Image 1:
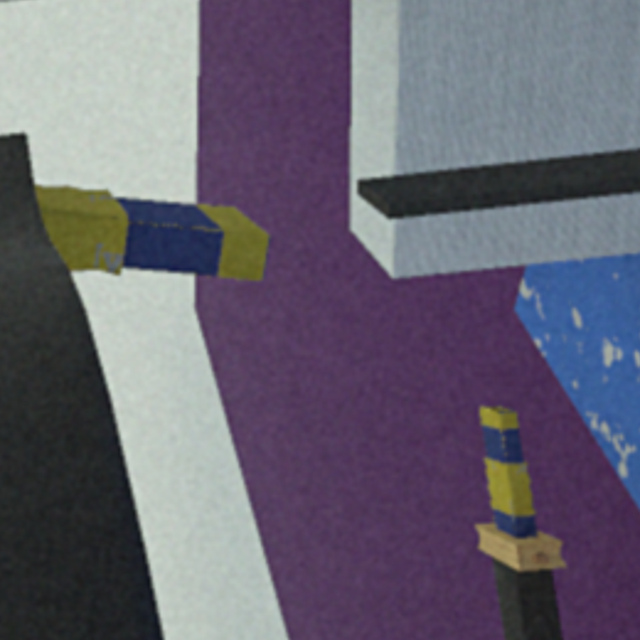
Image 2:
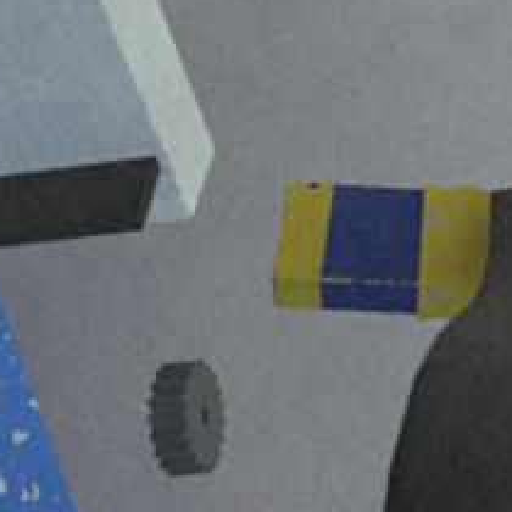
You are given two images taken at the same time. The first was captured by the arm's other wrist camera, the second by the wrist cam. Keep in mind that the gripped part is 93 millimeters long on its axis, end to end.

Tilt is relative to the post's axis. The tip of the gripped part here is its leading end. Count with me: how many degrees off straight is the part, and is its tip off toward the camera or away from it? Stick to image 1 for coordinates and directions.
5.6 degrees, away from the camera.
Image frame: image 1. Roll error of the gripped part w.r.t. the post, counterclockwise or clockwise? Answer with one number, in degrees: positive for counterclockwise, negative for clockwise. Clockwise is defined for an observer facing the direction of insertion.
+4.3
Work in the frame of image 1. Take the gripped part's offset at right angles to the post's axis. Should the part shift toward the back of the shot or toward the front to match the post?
Toward the back
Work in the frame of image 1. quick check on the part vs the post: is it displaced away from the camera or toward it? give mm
toward the camera, 14 mm
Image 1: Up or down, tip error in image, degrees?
Down 11.3°
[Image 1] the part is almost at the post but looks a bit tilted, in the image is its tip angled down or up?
its tip is angled down.
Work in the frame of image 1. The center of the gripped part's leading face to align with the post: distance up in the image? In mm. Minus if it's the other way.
+5
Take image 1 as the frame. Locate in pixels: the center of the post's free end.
[371, 198]
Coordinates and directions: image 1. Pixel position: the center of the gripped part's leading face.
[249, 242]
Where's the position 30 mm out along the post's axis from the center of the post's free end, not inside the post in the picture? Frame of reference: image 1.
[185, 219]
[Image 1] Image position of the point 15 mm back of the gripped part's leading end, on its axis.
[149, 233]
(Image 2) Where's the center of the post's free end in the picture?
[149, 192]
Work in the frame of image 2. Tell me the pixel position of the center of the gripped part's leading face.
[282, 242]
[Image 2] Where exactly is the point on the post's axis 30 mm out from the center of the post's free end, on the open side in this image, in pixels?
[335, 168]
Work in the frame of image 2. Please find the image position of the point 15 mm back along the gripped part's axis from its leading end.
[384, 248]
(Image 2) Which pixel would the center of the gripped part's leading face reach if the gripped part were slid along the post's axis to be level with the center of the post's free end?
[129, 261]
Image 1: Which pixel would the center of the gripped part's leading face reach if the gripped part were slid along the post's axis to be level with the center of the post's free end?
[407, 225]
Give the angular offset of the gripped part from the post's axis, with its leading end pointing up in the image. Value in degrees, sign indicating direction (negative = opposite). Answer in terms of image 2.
+10.4
